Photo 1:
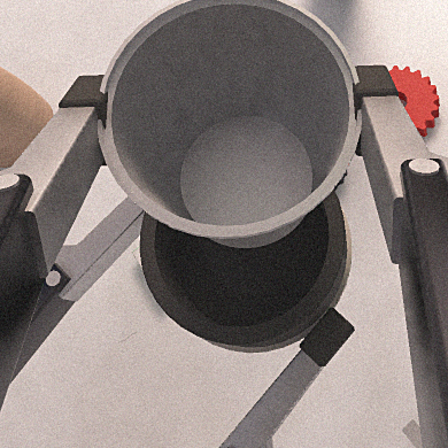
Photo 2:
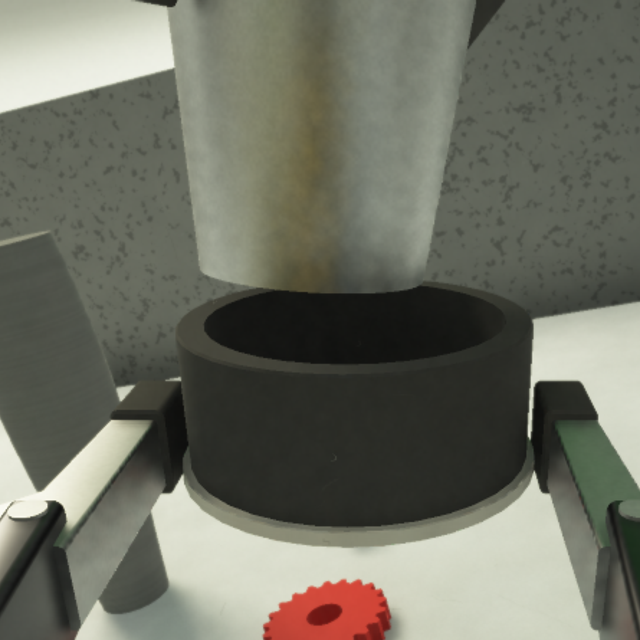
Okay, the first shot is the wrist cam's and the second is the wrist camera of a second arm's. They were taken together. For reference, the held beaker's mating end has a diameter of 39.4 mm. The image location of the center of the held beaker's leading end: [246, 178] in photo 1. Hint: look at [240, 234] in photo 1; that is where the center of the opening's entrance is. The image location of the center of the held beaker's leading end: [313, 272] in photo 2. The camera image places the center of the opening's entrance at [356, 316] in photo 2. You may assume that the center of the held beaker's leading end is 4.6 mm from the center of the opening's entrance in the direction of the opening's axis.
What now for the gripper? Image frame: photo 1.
Swing the held beaker's back end 5.9 degrees left, pivoting on its leading end. Move the held beaker 14.9 mm toward the bottom of the picture. Then slide it straight in.
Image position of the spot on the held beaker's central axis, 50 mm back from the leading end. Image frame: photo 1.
[232, 115]
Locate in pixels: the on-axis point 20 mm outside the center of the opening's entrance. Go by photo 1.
[227, 219]
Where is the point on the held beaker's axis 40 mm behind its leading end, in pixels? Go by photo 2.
[321, 24]
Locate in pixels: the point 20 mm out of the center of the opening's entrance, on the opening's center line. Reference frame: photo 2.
[352, 193]
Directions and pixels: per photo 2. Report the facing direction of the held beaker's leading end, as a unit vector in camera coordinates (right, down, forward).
[-0.08, 0.94, 0.34]
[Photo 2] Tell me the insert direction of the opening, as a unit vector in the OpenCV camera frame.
[0.00, 0.91, 0.41]
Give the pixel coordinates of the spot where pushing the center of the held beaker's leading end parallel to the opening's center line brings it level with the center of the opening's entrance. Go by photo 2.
[314, 298]
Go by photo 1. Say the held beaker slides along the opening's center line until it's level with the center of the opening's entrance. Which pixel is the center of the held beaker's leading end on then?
[249, 182]
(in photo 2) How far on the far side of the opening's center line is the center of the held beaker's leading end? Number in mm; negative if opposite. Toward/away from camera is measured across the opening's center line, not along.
13.3
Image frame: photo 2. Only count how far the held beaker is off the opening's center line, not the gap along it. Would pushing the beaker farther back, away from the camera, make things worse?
Yes
